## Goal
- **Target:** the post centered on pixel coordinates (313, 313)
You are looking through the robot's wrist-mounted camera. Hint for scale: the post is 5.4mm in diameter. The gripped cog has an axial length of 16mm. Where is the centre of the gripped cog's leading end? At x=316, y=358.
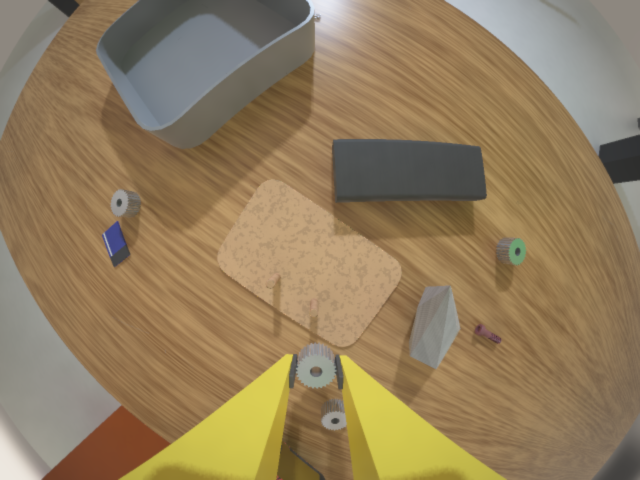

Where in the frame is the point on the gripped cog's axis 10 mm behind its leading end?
x=316, y=366

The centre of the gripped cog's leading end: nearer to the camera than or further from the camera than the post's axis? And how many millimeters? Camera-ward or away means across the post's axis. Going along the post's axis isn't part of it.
26.1 mm further

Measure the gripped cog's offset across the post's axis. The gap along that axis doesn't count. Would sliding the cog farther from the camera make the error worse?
Yes

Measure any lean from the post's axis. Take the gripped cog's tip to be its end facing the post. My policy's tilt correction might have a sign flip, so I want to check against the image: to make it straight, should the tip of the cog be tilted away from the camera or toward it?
The tip should be tilted toward the camera.

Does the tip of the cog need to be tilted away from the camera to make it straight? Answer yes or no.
no

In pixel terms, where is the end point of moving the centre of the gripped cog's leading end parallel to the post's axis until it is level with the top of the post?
x=316, y=352

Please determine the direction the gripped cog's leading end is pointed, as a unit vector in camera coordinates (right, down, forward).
[0.00, 0.01, 1.00]

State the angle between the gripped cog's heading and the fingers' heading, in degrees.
0

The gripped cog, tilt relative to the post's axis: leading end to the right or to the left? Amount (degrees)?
0°

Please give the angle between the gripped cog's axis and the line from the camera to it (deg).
25

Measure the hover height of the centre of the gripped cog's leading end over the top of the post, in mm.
8.1

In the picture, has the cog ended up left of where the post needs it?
No

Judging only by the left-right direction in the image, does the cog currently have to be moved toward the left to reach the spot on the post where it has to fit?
Yes

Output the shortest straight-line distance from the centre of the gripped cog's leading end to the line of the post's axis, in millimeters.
26.2
